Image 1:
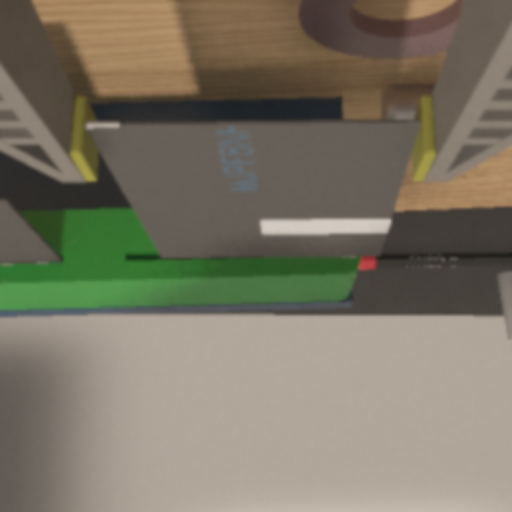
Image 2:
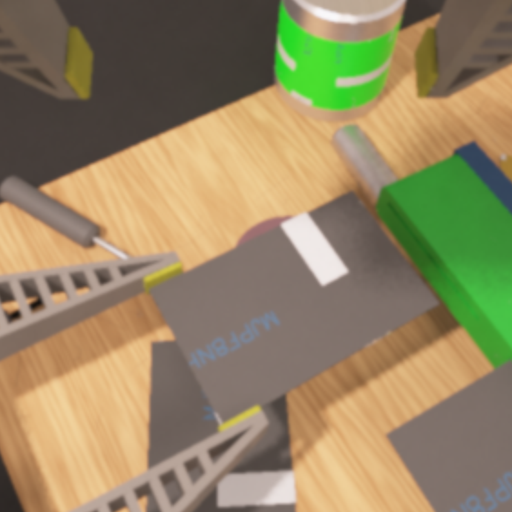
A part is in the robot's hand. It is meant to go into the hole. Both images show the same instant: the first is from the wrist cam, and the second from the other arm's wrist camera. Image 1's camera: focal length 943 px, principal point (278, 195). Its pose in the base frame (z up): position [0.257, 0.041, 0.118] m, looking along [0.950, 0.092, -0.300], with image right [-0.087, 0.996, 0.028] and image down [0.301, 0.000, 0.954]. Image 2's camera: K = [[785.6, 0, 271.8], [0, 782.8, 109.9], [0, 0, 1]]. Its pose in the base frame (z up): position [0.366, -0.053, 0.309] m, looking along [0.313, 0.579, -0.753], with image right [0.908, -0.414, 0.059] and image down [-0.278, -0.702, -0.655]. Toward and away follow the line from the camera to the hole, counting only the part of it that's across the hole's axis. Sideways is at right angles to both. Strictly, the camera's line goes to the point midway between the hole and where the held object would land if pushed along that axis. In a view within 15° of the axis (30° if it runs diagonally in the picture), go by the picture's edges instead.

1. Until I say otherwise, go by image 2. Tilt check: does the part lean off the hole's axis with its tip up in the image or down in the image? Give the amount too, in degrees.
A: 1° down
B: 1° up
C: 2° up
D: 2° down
C
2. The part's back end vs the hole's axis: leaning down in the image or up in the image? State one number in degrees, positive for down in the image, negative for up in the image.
+2
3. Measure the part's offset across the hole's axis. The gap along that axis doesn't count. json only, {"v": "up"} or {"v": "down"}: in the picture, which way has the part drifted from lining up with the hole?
{"v": "up"}
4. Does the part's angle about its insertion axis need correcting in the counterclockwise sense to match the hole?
Yes.
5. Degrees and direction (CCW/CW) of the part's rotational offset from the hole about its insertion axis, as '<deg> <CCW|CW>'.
2 CW
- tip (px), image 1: (270, 255)
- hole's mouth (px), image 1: (231, 254)
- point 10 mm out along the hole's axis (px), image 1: (229, 244)
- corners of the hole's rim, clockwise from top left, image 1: (126, 253), (336, 247), (337, 255), (126, 261)
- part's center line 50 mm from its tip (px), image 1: (261, 192)
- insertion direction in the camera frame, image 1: [0.00, 0.30, 0.95]
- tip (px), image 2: (393, 244)
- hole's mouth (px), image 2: (431, 258)
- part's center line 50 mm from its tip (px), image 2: (277, 305)
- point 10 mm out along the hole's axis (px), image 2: (409, 269)
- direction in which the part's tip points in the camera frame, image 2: [0.86, -0.36, 0.37]
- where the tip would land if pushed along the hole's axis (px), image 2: (416, 233)
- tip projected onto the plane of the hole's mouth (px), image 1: (270, 265)
